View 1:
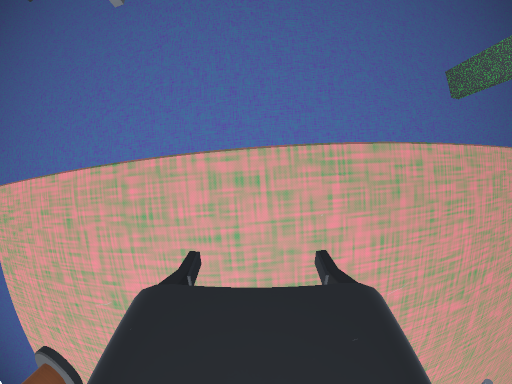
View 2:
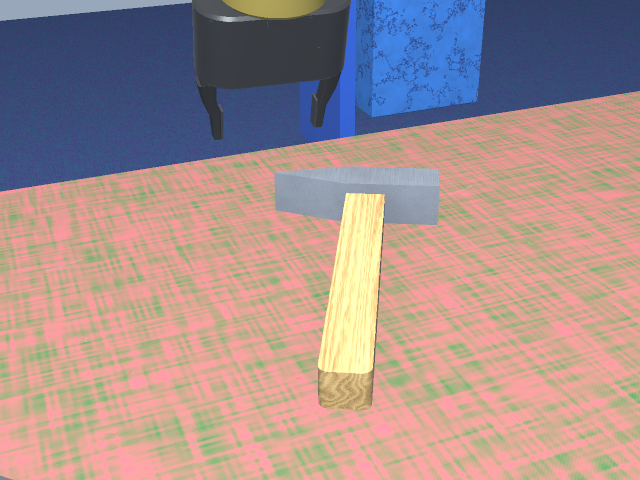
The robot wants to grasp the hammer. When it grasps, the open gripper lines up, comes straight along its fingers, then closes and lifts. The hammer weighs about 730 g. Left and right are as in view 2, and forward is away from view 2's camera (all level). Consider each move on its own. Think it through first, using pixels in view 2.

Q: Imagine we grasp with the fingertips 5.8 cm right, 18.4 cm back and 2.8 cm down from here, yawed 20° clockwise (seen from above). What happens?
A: Open fingertips: (292, 286) and (413, 287)
Their height above the table: 1.8 cm
Way in: clear.
The fingers overlap it by 0.6 cm from their tips.
Width at the pads: 2.7 cm
Once gripped, the pads press on it about 5° from head-on.
Weight: about 730 g
Center of mass: (370, 202)
That's more twist than the pads can resist.
Answer: It swings in the fingers, since they grip too far from its center of mass.

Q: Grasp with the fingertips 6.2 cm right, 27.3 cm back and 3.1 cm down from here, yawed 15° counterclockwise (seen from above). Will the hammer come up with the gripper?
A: Open fingertips: (307, 413) and (422, 363)
Their height above the table: 1.5 cm
Way in: clear.
The fingers overlap it by 0.7 cm from their tips.
They meet a corner or a slope.
That's too steep for friction to hold.
Answer: No.

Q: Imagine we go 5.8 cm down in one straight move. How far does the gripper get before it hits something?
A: Path of the gripper's tip: (267, 129) to (270, 199)
Height above the table: 4.6 cm to -1.2 cm
After 4.6 cm, a finger hits the table at (317, 181).
Answer: About 4.6 cm
